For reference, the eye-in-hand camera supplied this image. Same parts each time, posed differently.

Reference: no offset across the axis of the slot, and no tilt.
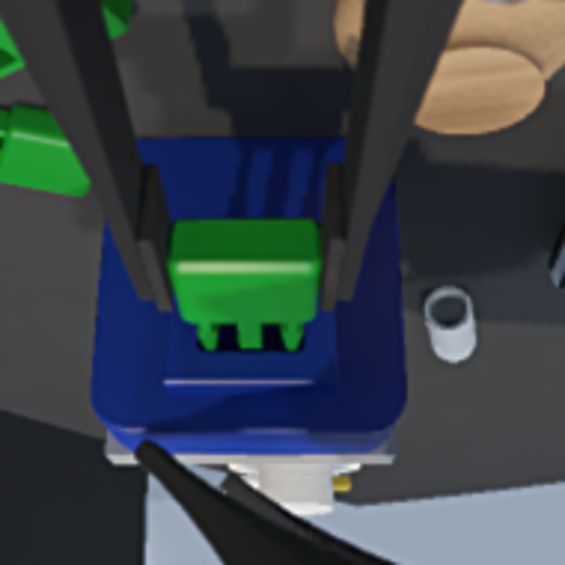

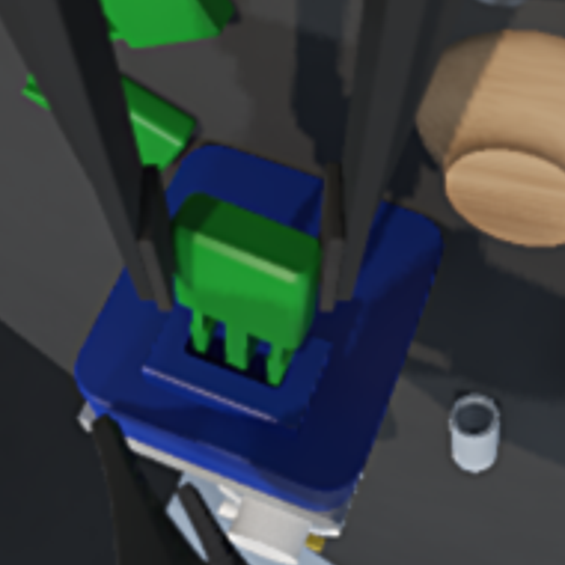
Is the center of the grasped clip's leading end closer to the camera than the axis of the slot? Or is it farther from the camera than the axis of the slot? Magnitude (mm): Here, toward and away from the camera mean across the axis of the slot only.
closer, 1.6 mm
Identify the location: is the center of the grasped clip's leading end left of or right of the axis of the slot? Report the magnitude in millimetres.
right, 1.1 mm
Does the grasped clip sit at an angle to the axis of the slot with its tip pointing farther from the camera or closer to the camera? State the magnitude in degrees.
closer, 5°
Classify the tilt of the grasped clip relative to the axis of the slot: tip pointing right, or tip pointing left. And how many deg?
left, 2°
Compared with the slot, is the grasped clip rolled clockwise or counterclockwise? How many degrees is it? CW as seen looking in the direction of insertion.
clockwise, 3°
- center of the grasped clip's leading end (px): (243, 353)
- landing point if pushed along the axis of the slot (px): (243, 362)

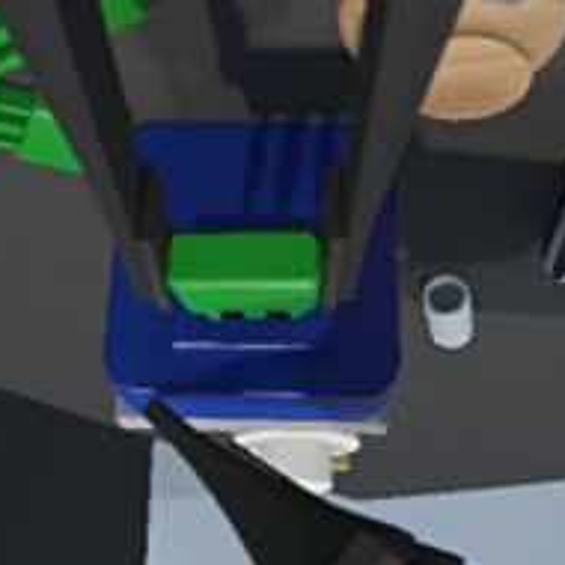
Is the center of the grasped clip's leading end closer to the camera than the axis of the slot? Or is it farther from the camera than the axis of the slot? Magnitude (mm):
closer, 4.1 mm
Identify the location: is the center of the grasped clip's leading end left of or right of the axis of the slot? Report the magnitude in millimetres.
right, 0.2 mm
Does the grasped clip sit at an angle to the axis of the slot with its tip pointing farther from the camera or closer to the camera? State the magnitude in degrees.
farther, 12°
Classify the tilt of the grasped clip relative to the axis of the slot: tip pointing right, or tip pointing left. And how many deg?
right, 2°
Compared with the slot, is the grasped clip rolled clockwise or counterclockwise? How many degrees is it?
counterclockwise, 1°
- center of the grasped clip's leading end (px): (255, 303)
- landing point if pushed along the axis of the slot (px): (256, 320)

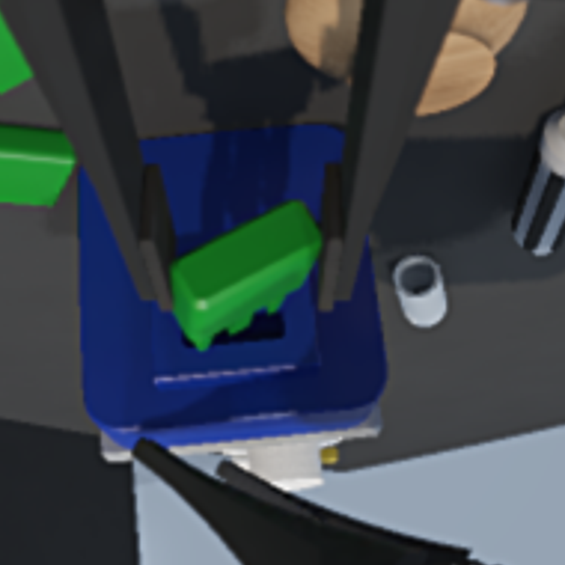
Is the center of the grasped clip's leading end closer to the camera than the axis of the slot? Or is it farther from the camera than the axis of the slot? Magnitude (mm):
farther, 0.1 mm
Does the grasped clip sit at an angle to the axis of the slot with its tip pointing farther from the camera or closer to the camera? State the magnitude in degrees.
farther, 6°
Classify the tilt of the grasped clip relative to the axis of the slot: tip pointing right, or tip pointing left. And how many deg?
left, 6°
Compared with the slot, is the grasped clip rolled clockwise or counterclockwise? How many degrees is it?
counterclockwise, 25°
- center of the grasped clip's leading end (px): (231, 316)
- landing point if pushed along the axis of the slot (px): (232, 325)

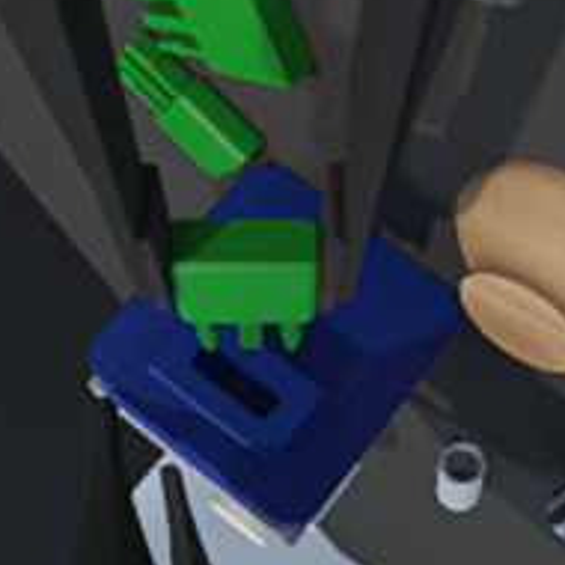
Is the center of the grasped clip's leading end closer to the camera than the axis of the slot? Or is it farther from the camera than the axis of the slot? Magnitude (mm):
farther, 4.4 mm
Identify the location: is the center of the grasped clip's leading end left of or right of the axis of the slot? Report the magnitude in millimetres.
right, 2.8 mm
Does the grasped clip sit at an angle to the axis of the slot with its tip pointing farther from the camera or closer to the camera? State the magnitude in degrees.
closer, 2°
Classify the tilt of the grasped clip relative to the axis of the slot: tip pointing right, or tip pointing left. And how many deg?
right, 2°
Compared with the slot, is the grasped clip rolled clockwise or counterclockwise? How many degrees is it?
counterclockwise, 38°
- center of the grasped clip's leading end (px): (251, 333)
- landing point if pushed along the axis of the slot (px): (249, 359)

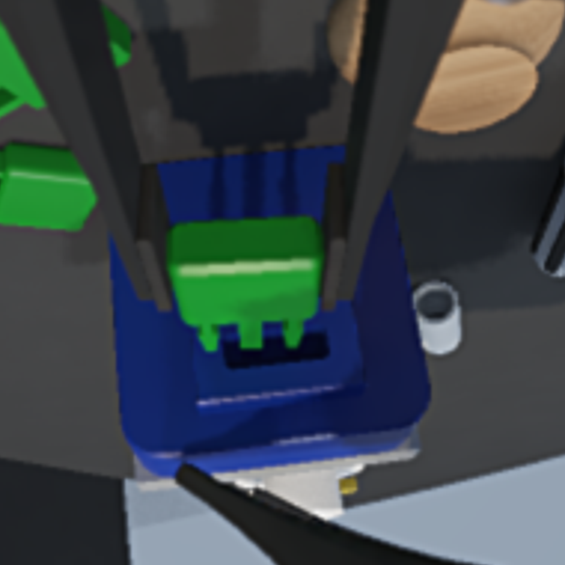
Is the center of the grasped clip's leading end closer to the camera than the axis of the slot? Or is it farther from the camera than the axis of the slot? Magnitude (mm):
farther, 1.3 mm
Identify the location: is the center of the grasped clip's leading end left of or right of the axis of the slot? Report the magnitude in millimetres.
left, 5.0 mm
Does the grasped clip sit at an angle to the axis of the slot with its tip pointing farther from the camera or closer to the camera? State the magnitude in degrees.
farther, 1°
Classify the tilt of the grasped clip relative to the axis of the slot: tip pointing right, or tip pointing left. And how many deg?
right, 1°
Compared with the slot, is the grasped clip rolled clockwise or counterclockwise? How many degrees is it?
clockwise, 4°
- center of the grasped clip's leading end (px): (251, 333)
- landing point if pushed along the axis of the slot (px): (251, 339)

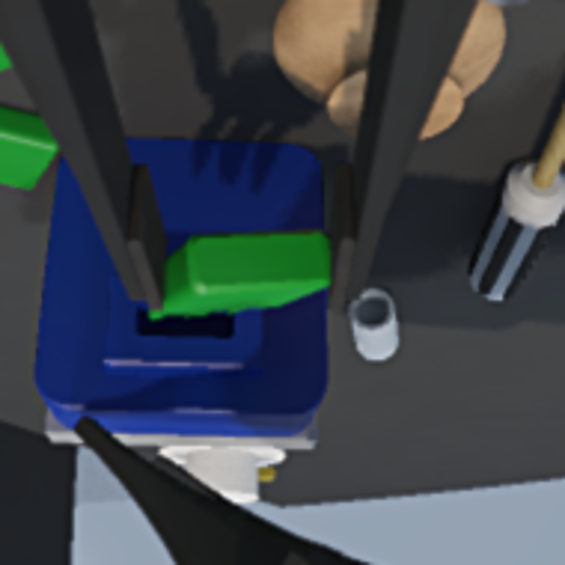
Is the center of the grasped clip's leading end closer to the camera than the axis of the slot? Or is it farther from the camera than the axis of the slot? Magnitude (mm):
closer, 1.2 mm
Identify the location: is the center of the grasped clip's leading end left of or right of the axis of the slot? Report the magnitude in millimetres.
right, 1.5 mm
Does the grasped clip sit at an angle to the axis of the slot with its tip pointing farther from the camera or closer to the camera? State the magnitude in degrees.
farther, 14°
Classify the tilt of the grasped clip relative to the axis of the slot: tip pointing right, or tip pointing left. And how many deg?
left, 16°
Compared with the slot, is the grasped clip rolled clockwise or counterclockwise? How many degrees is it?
counterclockwise, 10°
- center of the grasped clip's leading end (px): (192, 300)
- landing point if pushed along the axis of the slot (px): (192, 325)

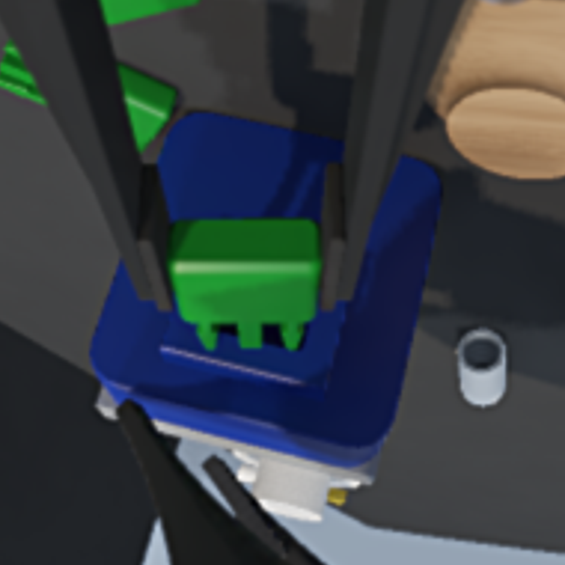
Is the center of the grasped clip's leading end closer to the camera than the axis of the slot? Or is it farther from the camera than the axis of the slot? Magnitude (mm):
closer, 2.4 mm
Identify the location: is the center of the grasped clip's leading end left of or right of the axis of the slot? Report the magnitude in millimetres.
left, 0.9 mm
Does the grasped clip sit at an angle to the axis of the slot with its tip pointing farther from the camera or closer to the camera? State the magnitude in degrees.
0°
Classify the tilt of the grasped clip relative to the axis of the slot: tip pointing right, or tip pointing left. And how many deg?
0°
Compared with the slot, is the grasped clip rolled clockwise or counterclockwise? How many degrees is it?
counterclockwise, 15°
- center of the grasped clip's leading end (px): (251, 333)
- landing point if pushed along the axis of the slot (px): (251, 333)
